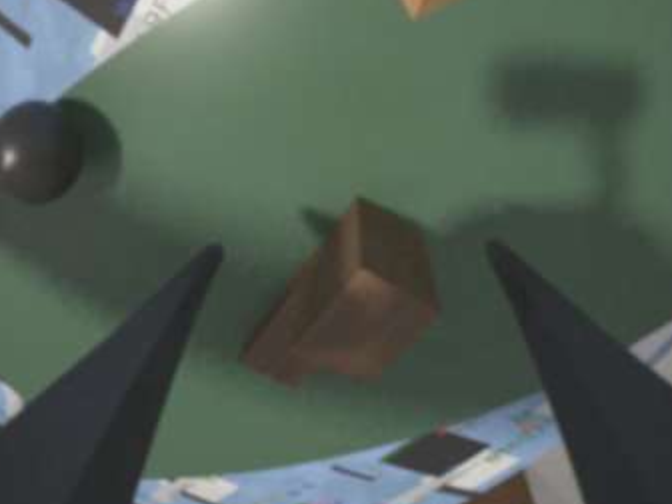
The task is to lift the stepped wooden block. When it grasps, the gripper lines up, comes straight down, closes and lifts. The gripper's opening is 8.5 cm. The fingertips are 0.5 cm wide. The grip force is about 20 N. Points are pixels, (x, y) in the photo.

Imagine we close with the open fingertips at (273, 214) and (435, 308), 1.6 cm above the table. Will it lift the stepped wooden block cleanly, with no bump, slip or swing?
Yes
